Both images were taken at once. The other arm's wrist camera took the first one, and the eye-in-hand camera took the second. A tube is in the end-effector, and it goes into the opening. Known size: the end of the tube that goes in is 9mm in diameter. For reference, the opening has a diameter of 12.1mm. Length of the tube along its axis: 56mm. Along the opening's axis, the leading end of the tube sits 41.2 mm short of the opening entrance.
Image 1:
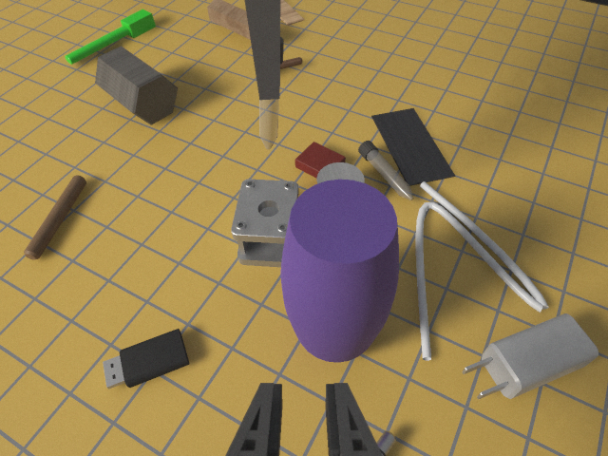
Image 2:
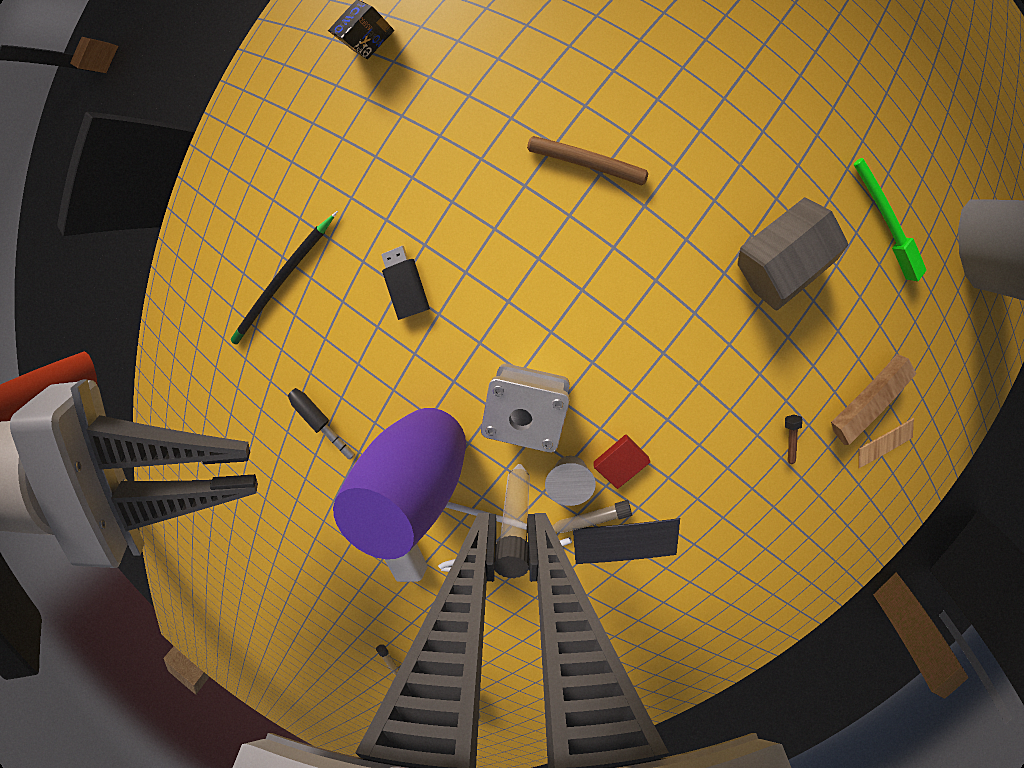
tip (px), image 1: (268, 148)
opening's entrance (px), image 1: (268, 208)
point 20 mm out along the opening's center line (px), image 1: (265, 184)
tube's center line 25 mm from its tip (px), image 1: (269, 104)
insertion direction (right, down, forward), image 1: [0.02, 0.60, 0.80]
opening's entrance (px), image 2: (520, 419)
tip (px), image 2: (519, 466)
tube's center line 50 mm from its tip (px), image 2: (512, 554)
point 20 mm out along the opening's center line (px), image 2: (515, 436)
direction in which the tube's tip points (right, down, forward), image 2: [0.06, -0.40, 0.91]
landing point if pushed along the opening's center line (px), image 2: (529, 426)
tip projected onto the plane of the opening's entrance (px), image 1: (274, 201)

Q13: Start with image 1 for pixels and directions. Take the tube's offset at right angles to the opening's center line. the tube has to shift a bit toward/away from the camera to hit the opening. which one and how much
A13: toward, 4.4 mm

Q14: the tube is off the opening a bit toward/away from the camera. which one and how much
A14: away, 4.4 mm

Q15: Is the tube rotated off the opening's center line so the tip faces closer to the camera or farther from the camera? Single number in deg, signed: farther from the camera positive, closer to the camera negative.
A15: -4

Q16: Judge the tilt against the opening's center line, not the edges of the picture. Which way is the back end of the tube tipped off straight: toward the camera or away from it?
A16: The back end is tipped away from the camera.

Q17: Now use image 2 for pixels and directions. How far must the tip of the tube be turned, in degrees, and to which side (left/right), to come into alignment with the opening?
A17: 5 degrees, right
